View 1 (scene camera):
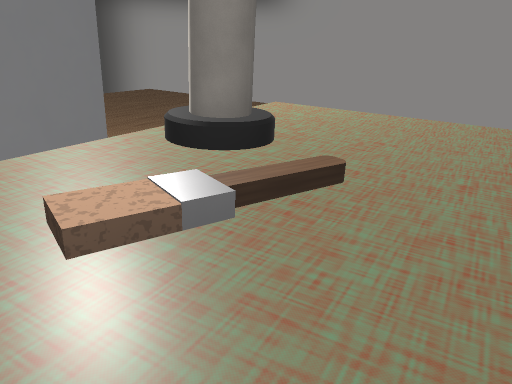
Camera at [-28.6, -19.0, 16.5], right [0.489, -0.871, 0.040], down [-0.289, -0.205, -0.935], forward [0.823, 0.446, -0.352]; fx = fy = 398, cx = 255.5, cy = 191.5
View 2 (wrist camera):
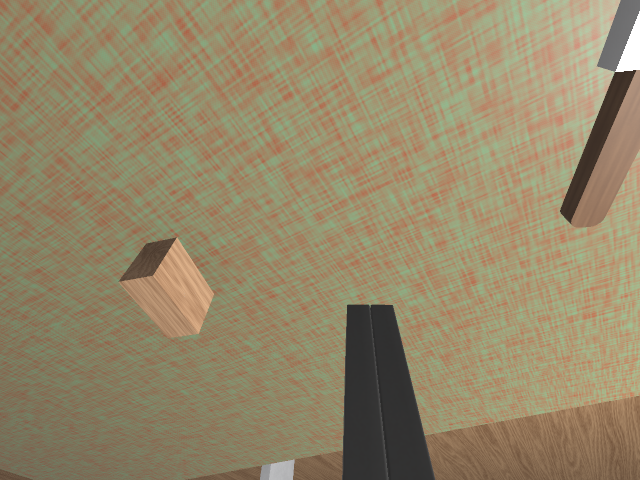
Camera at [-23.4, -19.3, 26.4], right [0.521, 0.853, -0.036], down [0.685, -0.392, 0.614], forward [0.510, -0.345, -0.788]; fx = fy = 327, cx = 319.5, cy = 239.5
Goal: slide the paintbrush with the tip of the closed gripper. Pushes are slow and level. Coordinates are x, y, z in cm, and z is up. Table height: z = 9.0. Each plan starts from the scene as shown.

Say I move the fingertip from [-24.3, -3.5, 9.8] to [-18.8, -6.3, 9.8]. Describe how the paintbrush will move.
It slides along with almost no turn.

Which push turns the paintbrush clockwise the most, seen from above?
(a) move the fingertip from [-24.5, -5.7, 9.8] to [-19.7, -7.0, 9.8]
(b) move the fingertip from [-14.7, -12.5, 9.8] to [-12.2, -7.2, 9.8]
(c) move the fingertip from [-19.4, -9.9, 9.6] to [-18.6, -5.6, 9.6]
(c)

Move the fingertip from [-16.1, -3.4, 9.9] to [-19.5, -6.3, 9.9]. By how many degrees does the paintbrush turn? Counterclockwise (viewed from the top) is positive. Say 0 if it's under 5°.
18

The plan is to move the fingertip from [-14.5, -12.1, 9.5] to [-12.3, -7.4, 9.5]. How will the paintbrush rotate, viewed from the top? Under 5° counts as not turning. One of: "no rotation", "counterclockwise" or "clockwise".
counterclockwise

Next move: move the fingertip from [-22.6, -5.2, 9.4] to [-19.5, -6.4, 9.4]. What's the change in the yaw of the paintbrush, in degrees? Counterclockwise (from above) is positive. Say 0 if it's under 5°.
0

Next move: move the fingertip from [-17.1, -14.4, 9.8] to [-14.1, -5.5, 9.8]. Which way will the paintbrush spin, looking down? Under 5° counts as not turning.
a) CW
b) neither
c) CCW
a

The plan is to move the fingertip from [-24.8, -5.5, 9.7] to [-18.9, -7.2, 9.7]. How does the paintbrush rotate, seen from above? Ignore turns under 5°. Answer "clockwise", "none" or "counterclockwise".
none
